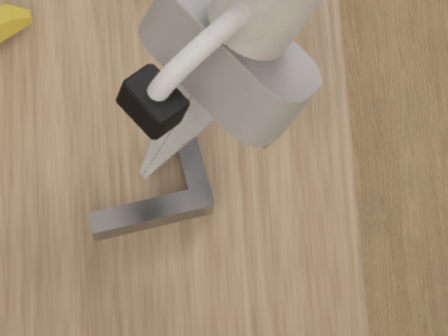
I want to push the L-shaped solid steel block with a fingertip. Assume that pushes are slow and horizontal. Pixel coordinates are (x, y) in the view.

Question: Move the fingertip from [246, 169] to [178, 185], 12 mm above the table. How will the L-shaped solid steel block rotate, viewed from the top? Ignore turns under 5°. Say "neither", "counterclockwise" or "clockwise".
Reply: neither
